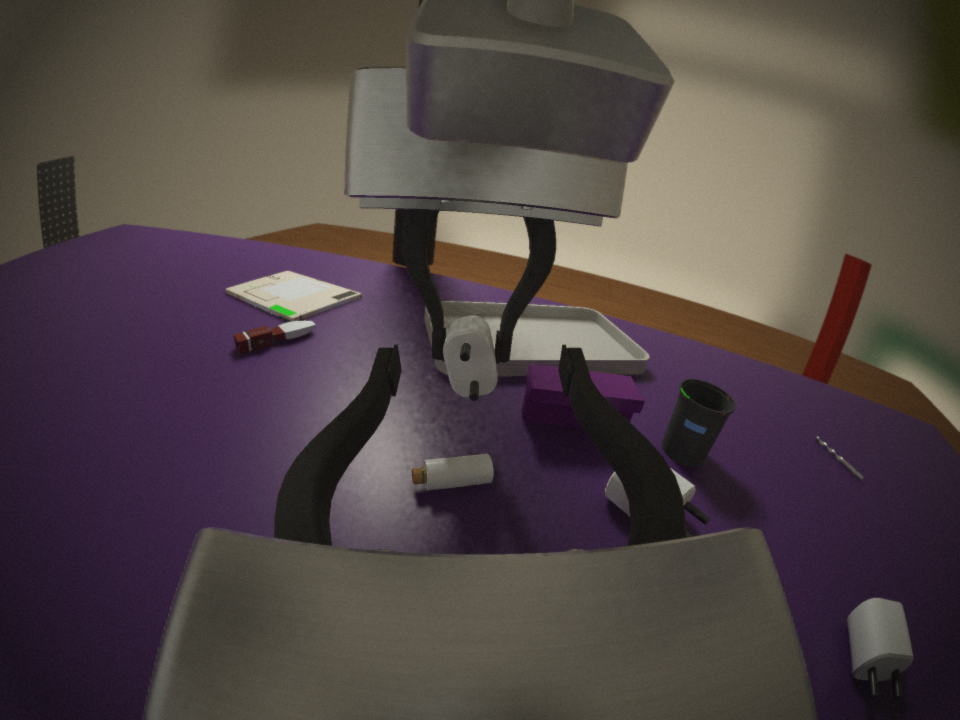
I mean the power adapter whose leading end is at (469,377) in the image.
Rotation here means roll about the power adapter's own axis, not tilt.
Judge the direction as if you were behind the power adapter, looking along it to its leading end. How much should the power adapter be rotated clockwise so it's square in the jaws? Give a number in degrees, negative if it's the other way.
-16
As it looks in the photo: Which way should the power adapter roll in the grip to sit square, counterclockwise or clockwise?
Clockwise
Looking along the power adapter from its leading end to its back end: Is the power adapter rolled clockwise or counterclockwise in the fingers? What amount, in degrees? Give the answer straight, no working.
Counterclockwise, 16 degrees
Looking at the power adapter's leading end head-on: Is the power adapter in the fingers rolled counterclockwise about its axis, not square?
Yes
